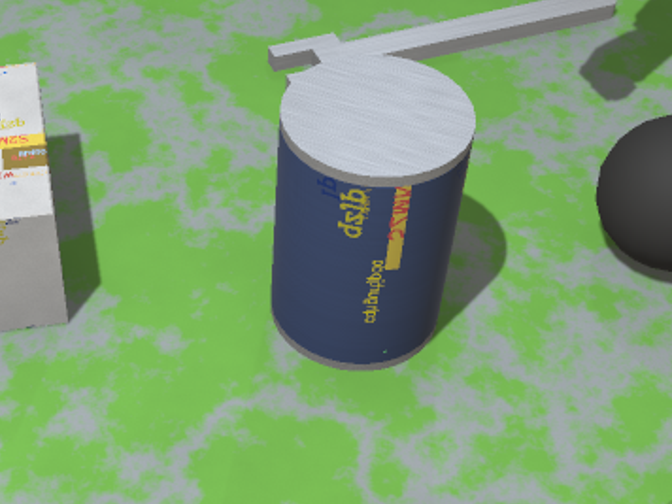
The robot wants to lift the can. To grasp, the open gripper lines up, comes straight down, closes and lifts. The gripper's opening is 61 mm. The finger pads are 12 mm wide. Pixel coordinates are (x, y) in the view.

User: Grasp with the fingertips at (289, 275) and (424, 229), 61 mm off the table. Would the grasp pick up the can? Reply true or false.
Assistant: false
